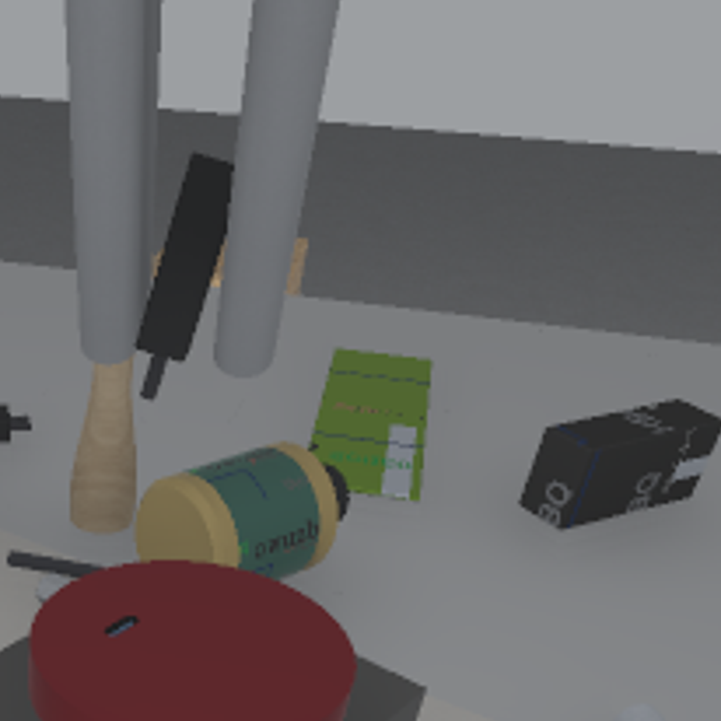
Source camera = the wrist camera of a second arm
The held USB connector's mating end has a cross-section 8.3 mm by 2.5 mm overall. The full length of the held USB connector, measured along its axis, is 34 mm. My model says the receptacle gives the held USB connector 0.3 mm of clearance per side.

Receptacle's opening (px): [121, 625]
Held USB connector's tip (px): [148, 396]
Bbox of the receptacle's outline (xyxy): [103, 615, 139, 635]
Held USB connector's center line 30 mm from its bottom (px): [209, 195]
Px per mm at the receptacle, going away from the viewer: 2.8
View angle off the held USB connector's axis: 83 degrees
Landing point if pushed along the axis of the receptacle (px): [124, 626]
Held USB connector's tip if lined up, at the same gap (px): [144, 395]

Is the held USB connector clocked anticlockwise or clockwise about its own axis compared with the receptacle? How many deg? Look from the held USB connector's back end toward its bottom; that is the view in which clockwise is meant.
Hard to tell from this view: somewhere between 20 degrees anticlockwise and 53 degrees anticlockwise. I'd look again from closer, or from another side.

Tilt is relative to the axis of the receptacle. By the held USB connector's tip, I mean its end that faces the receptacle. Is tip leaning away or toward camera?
toward

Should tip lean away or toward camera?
away

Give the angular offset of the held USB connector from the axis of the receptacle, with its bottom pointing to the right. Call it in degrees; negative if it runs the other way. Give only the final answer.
-12

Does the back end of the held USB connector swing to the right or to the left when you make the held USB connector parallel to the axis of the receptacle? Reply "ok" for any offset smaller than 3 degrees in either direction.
Left

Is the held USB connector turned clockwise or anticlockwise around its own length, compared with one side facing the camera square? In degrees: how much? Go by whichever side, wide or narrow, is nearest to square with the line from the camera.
Can't tell exactly from this view: probably between 13 degrees clockwise and 20 degrees anticlockwise. A closer look or another angle would help.
